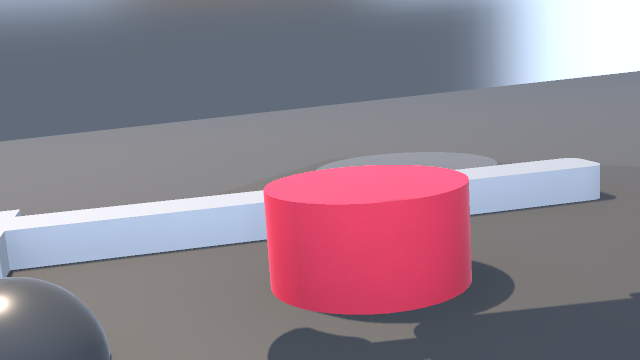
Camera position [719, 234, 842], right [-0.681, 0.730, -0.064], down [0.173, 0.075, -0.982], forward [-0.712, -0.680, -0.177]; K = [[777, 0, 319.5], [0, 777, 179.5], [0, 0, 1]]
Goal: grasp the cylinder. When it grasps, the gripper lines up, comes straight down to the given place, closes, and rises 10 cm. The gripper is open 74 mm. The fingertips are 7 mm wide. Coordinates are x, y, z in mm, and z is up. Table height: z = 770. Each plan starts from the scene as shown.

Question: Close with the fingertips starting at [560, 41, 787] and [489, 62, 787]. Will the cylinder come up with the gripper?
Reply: No.

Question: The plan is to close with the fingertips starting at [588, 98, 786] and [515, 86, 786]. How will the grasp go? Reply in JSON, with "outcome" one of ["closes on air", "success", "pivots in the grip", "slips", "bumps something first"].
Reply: {"outcome": "success"}

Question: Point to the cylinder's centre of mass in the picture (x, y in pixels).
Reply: [367, 231]

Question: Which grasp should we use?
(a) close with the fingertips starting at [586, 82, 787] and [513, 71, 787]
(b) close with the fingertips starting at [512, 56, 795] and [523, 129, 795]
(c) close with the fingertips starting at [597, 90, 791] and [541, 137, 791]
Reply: (a)

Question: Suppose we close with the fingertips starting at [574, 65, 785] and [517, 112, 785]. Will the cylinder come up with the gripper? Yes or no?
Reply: Yes
